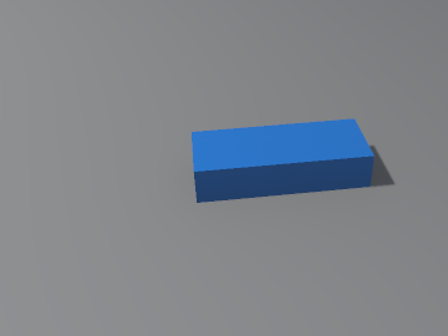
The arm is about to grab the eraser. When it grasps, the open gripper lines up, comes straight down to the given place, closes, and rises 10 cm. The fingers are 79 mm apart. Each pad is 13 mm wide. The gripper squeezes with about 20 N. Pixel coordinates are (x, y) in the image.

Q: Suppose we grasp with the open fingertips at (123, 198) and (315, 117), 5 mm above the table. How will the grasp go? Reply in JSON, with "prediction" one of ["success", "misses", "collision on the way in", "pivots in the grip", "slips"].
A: {"prediction": "slips"}
